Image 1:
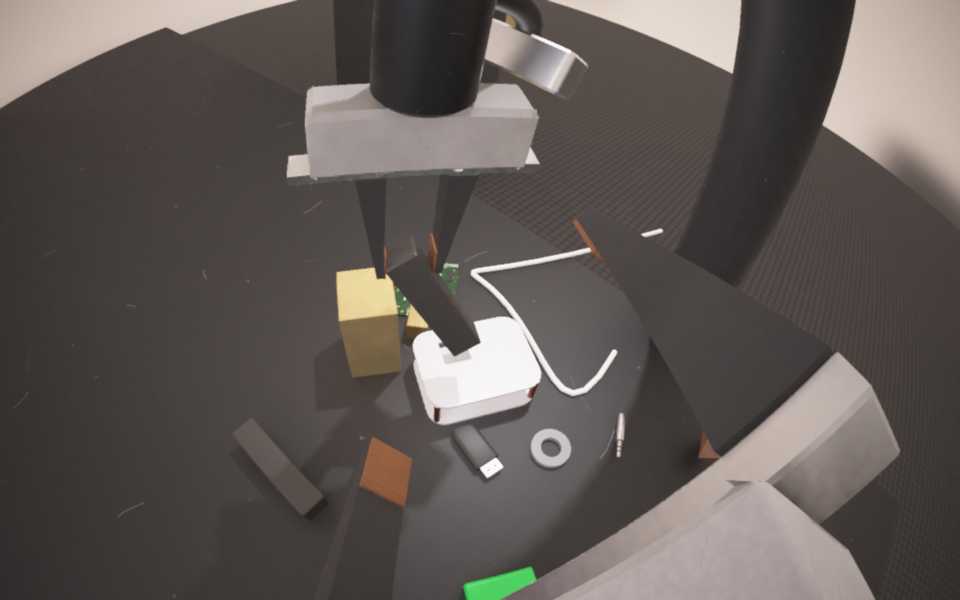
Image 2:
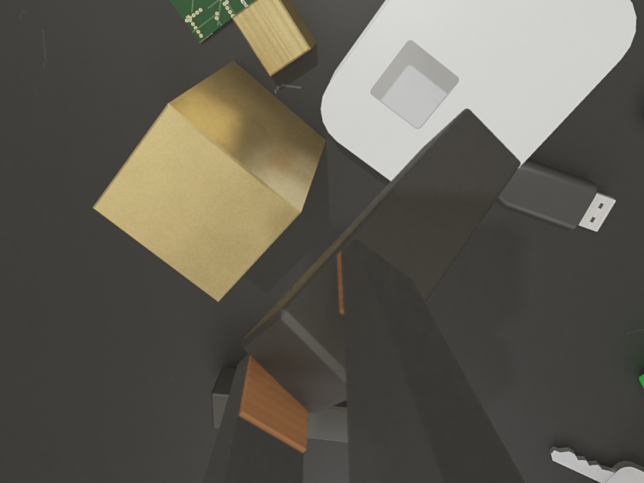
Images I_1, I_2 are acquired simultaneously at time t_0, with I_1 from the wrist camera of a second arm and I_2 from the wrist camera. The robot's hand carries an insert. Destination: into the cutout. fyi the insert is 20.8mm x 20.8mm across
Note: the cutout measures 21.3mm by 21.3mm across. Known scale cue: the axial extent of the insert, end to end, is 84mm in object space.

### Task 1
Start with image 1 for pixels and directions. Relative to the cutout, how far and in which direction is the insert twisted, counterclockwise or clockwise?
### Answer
It's twisted 3° clockwise.
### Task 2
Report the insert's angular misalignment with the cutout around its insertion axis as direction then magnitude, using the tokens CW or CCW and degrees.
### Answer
CW 3
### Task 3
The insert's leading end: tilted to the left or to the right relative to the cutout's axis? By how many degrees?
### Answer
31° right
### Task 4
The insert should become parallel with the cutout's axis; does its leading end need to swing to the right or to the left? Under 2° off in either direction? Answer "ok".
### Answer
Left
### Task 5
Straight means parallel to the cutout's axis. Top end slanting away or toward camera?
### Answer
away
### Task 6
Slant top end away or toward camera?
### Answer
toward
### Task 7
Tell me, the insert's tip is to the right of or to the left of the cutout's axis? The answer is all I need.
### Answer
Right
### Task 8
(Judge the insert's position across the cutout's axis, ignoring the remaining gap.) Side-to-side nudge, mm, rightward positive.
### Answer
-6.6 mm
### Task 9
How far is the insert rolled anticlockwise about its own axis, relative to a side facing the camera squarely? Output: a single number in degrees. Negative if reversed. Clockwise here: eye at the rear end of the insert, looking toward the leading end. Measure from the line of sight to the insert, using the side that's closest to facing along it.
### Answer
-15
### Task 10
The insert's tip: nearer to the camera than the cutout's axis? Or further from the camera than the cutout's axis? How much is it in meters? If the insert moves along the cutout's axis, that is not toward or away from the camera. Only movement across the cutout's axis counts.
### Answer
0.0169 m nearer
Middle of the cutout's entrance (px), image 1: (454, 350)
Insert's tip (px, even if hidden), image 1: (465, 340)
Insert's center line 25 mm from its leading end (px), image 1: (447, 317)
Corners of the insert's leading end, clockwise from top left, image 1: (450, 337), (474, 325), (480, 343), (455, 356)
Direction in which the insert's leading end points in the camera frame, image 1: [0.43, 0.64, 0.64]
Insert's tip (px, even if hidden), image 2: (470, 154)
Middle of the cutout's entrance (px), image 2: (414, 86)
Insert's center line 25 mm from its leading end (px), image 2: (431, 202)
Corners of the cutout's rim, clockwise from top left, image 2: (409, 38), (461, 79), (418, 131), (368, 92)
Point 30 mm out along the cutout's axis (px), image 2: (418, 106)
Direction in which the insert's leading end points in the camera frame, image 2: [0.54, -0.57, 0.62]
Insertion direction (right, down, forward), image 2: [0.10, -0.43, 0.90]
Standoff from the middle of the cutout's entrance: 0.0384 m
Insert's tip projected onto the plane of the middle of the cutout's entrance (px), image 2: (456, 120)
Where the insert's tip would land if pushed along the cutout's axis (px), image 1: (461, 370)
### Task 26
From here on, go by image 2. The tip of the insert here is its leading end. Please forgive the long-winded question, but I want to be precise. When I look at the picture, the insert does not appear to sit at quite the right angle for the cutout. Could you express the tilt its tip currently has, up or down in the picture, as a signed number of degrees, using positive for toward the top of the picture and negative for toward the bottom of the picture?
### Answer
+14°
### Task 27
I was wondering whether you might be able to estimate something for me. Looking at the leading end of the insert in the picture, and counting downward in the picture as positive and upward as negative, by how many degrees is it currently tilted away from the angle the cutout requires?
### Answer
-14°
